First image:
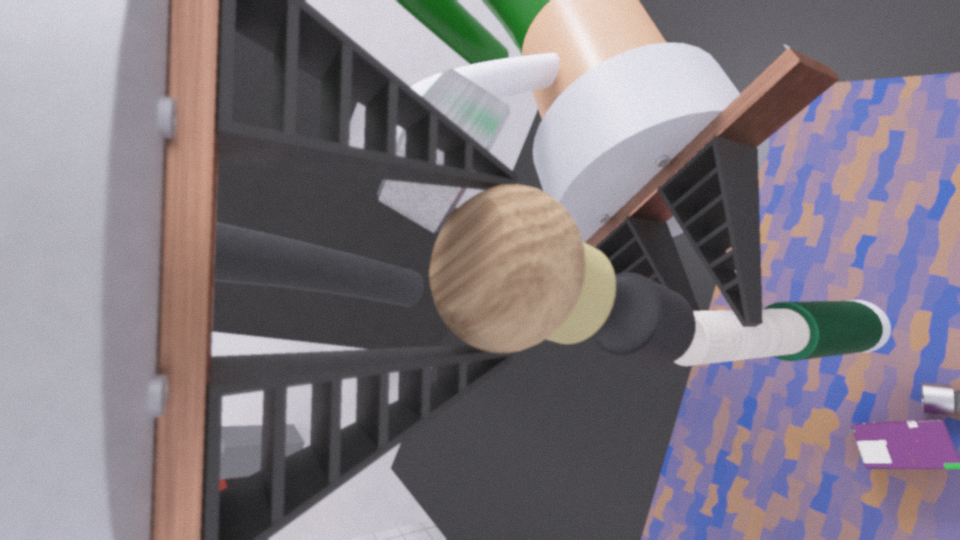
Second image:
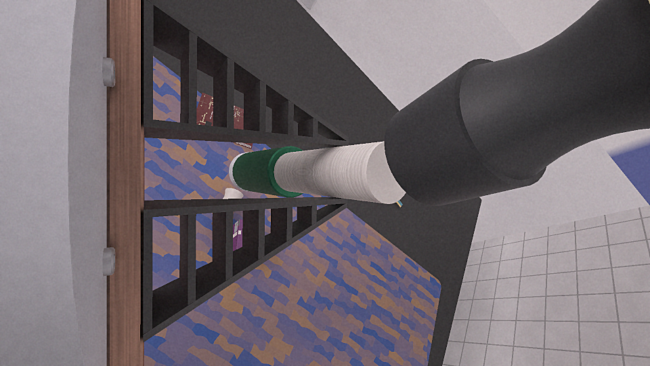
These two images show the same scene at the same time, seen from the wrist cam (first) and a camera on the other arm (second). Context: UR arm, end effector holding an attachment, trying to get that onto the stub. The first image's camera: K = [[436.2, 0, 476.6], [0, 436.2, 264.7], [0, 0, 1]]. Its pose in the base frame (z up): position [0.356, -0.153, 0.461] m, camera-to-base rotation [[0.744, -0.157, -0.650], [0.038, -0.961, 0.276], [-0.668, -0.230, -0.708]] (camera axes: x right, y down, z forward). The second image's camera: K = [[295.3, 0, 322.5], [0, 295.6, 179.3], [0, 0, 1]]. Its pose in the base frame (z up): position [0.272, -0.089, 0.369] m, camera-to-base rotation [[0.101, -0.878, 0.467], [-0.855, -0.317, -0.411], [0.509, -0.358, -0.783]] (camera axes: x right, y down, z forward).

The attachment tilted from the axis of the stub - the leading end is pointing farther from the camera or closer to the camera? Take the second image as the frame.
farther
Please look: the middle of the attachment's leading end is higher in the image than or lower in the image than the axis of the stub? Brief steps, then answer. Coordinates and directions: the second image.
Leading end at [426, 155], stub at [390, 172]
Gap along the axis ≈ 13.4 mm
Pushed straight on, it lands at [382, 157]
Its miss has a component of 15.1 px up in the image
Scale that way ≈ 3.85 px/mm
Offset = 15.1 / 3.85 = 3.9 mm
=> higher
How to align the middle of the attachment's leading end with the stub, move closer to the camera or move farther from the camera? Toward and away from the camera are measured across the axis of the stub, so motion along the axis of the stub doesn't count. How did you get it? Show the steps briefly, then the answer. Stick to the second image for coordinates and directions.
The second image: leading end at [426, 155], stub at [390, 172]
The first image: leading end at [657, 326], stub at [682, 338]
Let g be the gap along the axis, d the offset away from the second image's camera, and s the offset downward in the second image
s ≈ -3.9 mm
In the second image it looks 7.7 mm out along the axis: 0.72 g + 0.69 d + 0.02 s = 7.7
In the first image it looks -3.9 mm across the axis (down is positive): 0.93 d + 0.38 s = -3.9
Solving: g = 13.3 mm, d = -2.6 mm
=> farther
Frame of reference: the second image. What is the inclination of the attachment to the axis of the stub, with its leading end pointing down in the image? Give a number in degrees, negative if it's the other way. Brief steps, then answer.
Leading end at [426, 155]
30 mm back along its center line: [591, 81]
If it were straight, that would be at [613, 145]
The difference has a component of 63.8 px up in the image
At about 7.6 px/mm, that's 63.8 / 7.6 = 8.4 mm
Its back end leans asin(8.4 / 30) = 16° that way, so its leading end points down in the image
=> 16
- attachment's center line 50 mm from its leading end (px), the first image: [541, 281]
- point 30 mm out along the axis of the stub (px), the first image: [609, 343]
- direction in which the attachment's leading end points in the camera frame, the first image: [0.76, 0.28, 0.58]
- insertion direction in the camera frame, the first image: [0.89, 0.03, 0.46]
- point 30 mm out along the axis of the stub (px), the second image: [514, 173]
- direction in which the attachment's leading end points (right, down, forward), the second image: [-0.41, 0.25, 0.87]
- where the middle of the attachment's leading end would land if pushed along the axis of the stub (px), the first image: [687, 325]
